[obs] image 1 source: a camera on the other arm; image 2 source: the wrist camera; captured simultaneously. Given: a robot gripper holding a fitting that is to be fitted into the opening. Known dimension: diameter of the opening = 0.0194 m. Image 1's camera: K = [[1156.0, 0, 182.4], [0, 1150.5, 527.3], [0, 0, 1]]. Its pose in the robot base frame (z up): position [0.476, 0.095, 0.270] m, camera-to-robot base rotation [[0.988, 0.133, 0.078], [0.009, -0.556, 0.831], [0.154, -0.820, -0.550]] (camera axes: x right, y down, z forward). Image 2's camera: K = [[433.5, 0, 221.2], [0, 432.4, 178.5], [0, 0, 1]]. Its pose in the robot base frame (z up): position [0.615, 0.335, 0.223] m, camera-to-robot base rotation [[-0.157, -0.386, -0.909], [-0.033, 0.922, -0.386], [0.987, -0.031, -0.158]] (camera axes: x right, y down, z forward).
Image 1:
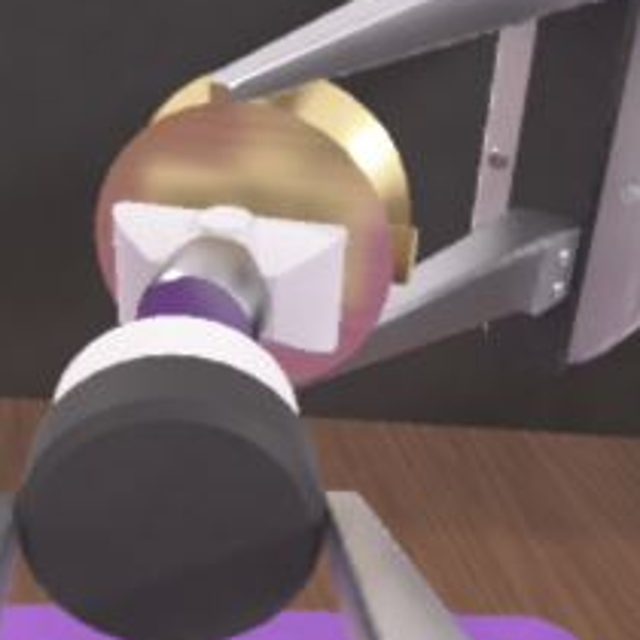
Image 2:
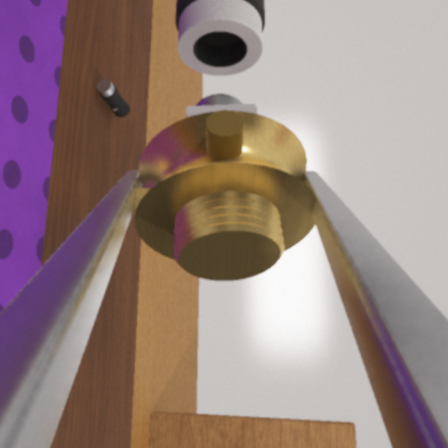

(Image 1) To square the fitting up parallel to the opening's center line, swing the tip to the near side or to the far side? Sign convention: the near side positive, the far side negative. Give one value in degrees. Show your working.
Tip at [194, 331]
50 mm back along its center line: [272, 201]
If it were straight, that would be at [195, 212]
The difference has a component of 17.1 px to the near side
At about 5.29 px/mm, that's 17.1 / 5.29 = 3.2 mm
Its rear end leans asin(3.2 / 50) = 4° that way, so its tip points to the far side
=> +4

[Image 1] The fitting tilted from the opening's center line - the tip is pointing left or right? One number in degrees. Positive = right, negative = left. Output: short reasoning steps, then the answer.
Tip at [194, 331]
50 mm back along its center line: [272, 201]
If it were straight, that would be at [195, 212]
The difference has a component of 75.5 px right
At about 5.44 px/mm, that's 75.5 / 5.44 = 13.9 mm
Its rear end leans asin(13.9 / 50) = 16° that way, so its tip points left
=> -16

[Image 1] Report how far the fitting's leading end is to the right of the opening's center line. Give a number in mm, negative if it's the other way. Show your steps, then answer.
Tip at [194, 331], opening at [174, 429]
Gap along the axis ≈ 29.3 mm
Pushed straight in, it lands at [192, 430]
Its miss has a component of 17.9 px right
Scale that way ≈ 7.73 px/mm
Offset = 17.9 / 7.73 = 2.3 mm
=> +2.3

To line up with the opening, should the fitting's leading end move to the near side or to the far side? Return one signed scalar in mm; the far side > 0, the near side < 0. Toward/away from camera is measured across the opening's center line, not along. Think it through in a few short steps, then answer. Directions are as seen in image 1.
Image 1: tip at [194, 331], opening at [174, 429]
Image 2: tip at [219, 114], opening at [220, 50]
Let g be the gap along the axis, d the offset away from image 1's camera, and s the offset to the right in image 1
s ≈ 2.3 mm
In image 1 it looks 14.8 mm out along the axis: 0.51 g - 0.86 d + 0.01 s = 14.8
In image 2 it looks 21.2 mm out along the axis: 0.77 g + 0.02 d - 0.64 s = 21.2
Solving: g = 29.4 mm, d = 0.3 mm
=> -0.3
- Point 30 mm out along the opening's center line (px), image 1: [178, 328]
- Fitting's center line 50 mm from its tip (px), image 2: [228, 238]
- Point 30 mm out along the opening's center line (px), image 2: [219, 119]
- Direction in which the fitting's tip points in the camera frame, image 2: [-0.05, -0.77, 0.63]
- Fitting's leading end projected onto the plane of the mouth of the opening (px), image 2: [219, 46]

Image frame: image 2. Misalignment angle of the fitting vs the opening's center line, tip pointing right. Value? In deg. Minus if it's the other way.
-3
